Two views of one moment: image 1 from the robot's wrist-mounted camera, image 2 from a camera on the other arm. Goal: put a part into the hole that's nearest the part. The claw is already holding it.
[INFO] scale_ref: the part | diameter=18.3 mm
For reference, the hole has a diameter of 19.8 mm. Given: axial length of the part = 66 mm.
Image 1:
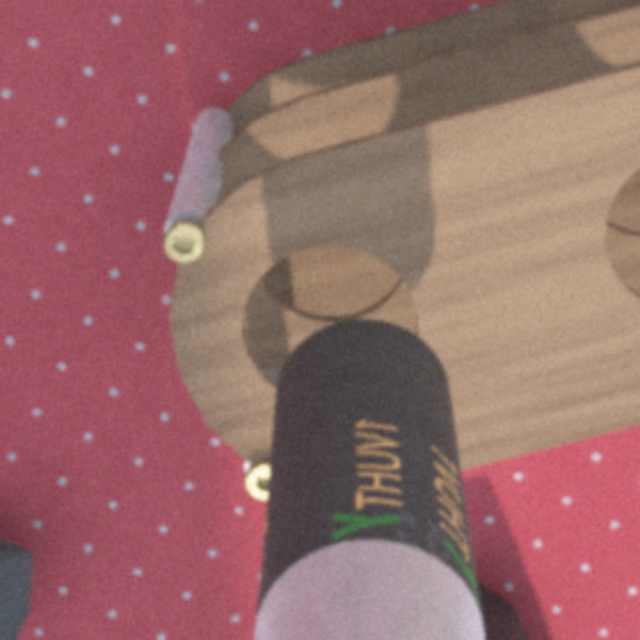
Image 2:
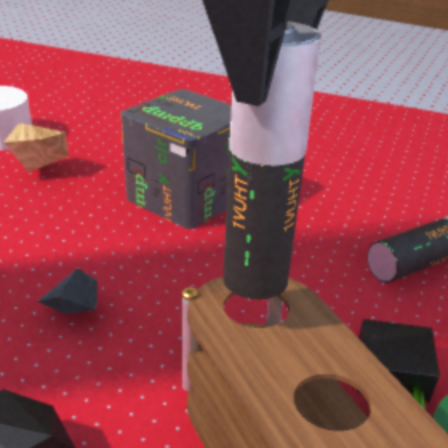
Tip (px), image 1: (362, 396)
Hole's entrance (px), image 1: (330, 327)
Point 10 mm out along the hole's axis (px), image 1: (329, 370)
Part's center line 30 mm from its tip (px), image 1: (367, 571)
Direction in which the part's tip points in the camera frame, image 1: [0.00, -0.26, 0.97]
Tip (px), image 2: (255, 280)
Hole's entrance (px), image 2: (256, 306)
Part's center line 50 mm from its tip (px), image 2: (271, 101)
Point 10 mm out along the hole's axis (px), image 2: (259, 279)
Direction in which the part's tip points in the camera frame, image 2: [-0.05, 0.75, 0.66]
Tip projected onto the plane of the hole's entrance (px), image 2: (252, 314)
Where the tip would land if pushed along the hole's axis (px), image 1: (361, 343)
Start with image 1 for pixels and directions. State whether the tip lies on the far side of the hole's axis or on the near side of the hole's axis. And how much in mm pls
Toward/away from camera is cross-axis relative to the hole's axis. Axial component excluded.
Far side, 1.9 mm
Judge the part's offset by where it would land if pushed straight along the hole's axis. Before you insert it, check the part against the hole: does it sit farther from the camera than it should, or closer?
Farther
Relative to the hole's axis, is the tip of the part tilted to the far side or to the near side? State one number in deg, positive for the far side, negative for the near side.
0
